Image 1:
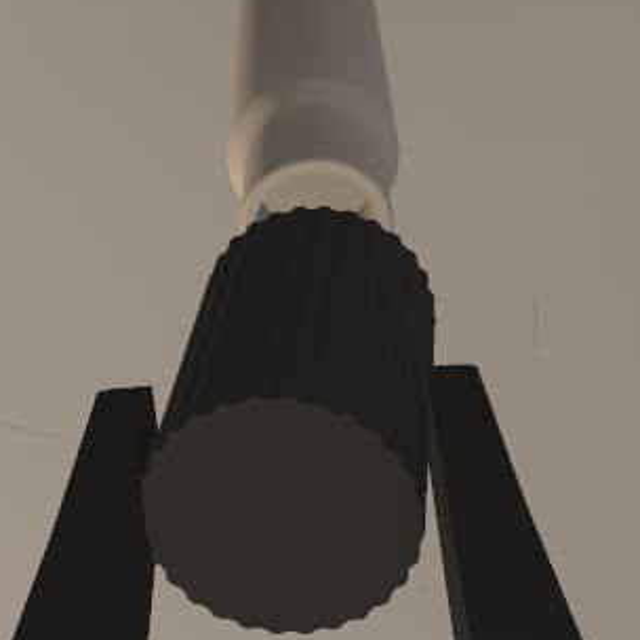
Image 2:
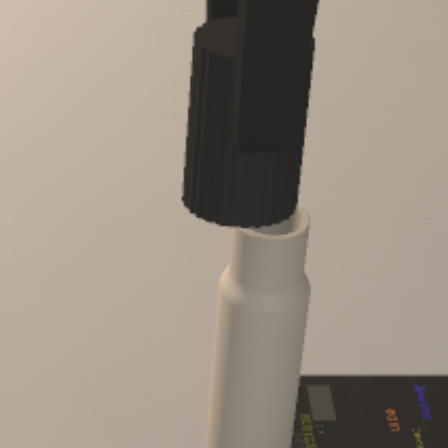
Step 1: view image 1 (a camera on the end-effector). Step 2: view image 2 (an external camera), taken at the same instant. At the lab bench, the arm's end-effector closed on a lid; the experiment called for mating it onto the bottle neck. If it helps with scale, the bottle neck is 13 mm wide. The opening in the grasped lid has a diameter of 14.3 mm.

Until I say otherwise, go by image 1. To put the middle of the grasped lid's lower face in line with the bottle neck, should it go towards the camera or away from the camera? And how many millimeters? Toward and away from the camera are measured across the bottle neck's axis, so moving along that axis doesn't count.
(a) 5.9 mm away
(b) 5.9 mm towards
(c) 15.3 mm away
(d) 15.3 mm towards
b

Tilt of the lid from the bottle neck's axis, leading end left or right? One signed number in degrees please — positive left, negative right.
-7

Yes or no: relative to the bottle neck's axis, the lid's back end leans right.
no

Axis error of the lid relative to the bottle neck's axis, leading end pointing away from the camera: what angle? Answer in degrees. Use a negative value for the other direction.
2

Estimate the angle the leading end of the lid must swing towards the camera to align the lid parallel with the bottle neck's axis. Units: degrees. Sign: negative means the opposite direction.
2
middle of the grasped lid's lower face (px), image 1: (320, 310)
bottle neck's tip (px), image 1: (317, 228)
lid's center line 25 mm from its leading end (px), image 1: (287, 482)
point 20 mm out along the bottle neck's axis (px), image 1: (323, 353)
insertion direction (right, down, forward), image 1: [-0.02, -0.45, 0.89]
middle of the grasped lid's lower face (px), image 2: (239, 201)
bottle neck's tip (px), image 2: (271, 217)
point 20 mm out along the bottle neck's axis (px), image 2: (282, 116)
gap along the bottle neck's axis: 3.6 mm
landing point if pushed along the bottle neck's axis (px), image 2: (237, 219)
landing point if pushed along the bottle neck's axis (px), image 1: (319, 289)
